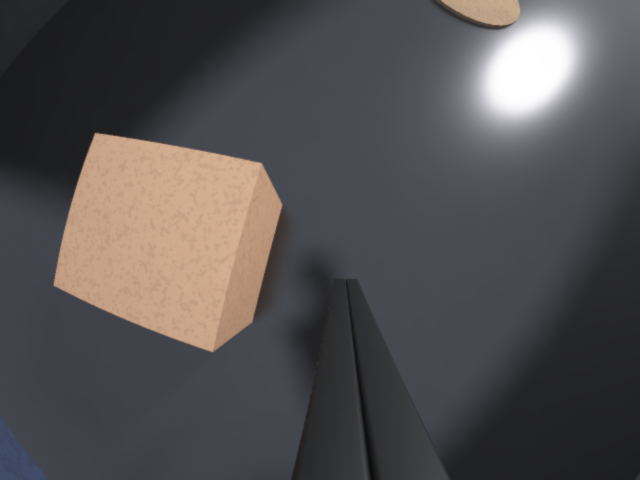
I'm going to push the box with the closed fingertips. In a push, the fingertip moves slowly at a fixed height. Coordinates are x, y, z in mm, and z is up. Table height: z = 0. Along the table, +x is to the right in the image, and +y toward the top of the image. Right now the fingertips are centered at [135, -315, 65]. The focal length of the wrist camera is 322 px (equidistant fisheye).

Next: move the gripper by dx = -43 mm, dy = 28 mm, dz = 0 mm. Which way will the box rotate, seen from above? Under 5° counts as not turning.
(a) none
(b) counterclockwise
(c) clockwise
b

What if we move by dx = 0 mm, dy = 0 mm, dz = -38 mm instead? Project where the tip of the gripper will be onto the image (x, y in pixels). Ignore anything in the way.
[337, 288]
